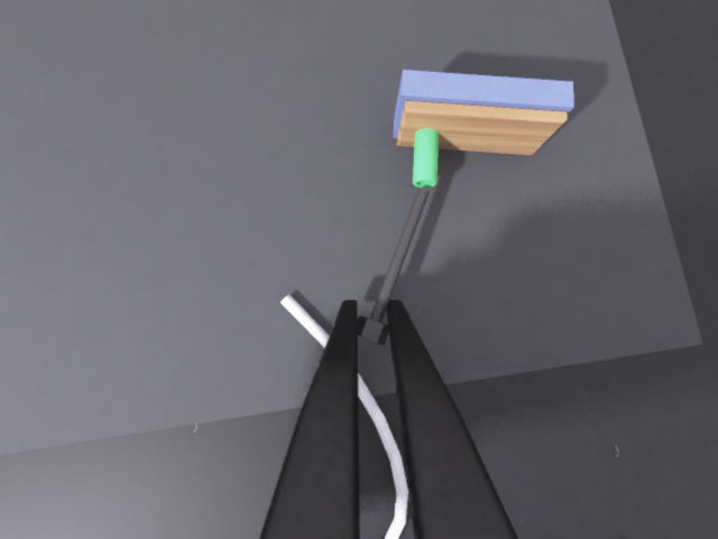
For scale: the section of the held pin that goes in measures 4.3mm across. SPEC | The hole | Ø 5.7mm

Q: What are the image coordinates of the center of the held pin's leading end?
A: [423, 191]
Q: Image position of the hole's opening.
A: [424, 183]
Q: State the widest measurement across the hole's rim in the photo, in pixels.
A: 16 px
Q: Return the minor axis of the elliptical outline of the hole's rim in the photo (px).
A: 6 px
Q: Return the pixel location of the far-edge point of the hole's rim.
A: [424, 186]
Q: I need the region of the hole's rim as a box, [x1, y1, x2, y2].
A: [416, 180, 432, 186]
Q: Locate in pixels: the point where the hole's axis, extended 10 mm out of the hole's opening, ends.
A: [423, 210]
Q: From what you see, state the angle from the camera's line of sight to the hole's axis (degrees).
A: 69°
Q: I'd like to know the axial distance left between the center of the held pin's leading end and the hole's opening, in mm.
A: 2 mm
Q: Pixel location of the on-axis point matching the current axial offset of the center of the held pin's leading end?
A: [424, 190]
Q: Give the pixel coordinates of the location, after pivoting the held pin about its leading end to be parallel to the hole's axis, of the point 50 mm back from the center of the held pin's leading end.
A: [417, 327]
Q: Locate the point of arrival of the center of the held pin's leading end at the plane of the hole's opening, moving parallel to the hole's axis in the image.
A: [423, 184]
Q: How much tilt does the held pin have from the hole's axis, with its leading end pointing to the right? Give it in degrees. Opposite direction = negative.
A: +17
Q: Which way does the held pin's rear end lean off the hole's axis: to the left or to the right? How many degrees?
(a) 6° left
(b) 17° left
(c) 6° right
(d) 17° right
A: b
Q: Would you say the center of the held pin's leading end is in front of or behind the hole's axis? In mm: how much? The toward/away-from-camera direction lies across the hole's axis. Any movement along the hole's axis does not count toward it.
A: behind, 1 mm
